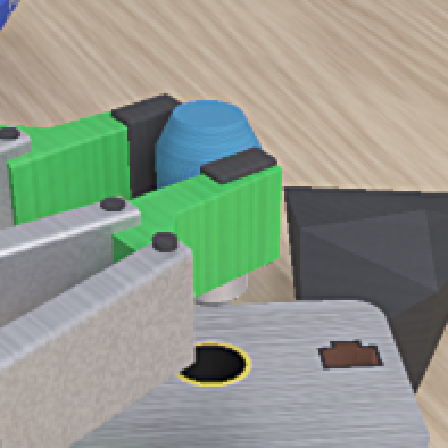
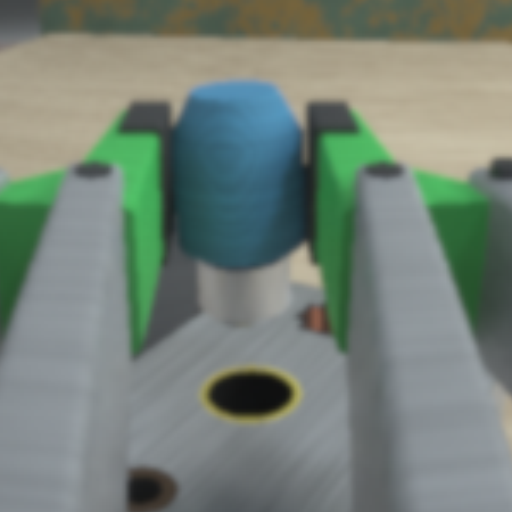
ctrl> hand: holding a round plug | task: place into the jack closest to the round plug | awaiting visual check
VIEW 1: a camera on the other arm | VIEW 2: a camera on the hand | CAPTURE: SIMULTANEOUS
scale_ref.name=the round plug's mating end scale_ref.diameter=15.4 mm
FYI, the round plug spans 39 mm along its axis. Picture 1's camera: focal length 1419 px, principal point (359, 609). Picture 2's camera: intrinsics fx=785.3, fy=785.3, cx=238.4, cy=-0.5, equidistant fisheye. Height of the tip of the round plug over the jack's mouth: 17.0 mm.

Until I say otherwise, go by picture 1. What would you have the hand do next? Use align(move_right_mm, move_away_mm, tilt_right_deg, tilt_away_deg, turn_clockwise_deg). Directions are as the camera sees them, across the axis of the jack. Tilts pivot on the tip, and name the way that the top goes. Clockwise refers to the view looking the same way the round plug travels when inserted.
align(-0.3, -0.8, 0, -2, 0)
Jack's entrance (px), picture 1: (210, 363)
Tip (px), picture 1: (211, 294)
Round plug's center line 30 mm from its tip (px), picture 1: (209, 159)
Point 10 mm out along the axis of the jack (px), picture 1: (210, 324)
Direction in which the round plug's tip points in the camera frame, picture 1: [-0.05, 0.76, 0.65]
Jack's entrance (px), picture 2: (250, 393)
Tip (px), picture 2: (246, 312)
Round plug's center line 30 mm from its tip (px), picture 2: (236, 146)
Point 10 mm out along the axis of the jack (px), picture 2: (249, 347)
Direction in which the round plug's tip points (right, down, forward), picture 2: [0.05, 0.99, 0.10]
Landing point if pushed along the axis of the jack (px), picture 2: (248, 391)
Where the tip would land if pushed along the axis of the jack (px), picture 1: (211, 361)
